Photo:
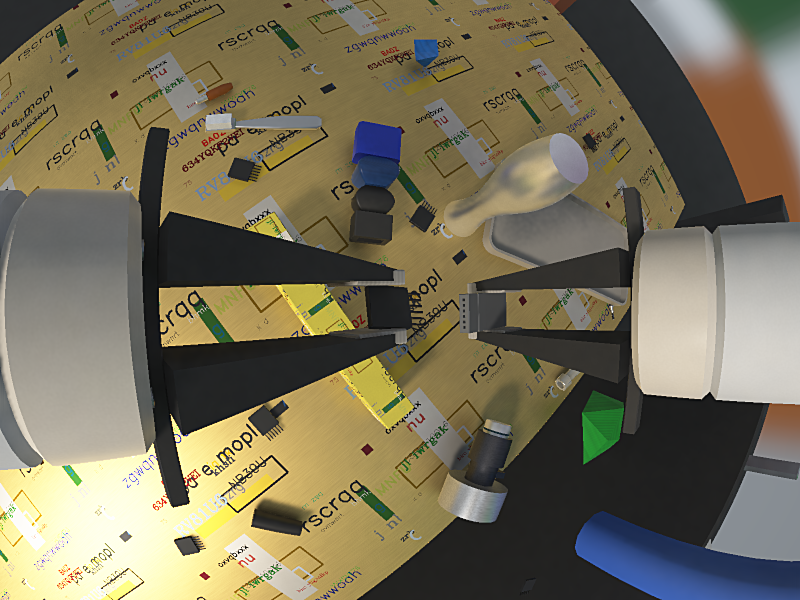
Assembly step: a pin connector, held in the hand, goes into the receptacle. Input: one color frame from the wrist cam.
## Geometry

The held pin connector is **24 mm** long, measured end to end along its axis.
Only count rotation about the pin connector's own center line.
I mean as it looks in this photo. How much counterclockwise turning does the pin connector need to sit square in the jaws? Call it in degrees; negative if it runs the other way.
-19
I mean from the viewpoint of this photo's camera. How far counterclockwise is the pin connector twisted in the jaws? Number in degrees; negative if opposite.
19
